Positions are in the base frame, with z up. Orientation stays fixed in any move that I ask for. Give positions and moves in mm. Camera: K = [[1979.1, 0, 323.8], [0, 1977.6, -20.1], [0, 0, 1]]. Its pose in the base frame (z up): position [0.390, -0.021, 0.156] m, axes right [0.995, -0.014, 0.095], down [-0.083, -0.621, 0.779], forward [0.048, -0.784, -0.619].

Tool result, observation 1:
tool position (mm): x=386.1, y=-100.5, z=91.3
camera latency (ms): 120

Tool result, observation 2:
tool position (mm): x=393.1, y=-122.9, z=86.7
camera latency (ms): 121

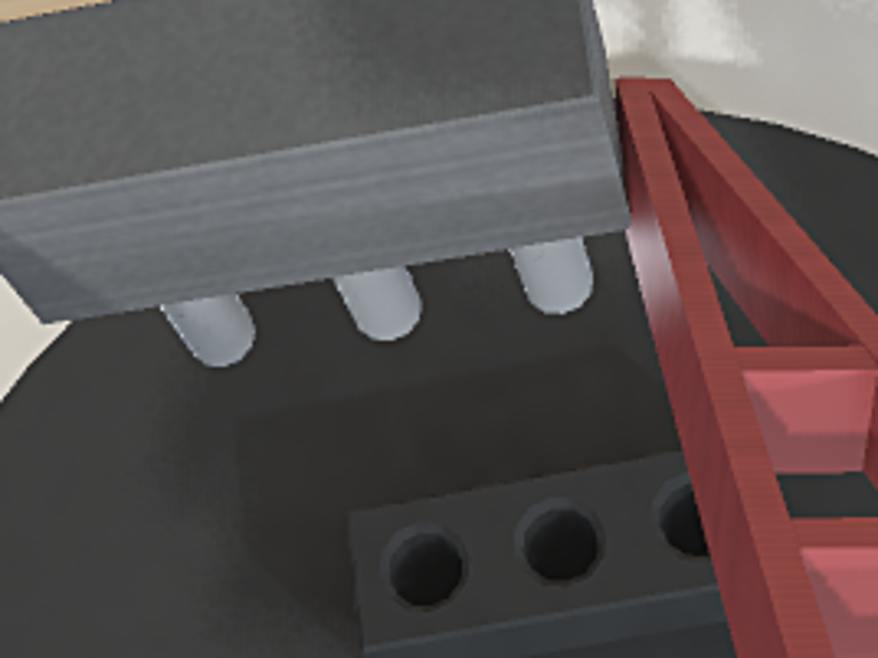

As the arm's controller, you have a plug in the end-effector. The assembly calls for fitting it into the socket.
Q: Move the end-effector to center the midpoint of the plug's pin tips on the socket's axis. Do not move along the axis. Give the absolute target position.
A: x=398.8, y=-121.6, z=87.5
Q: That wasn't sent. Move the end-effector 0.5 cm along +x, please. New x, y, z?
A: x=398.1, y=-122.9, z=86.7
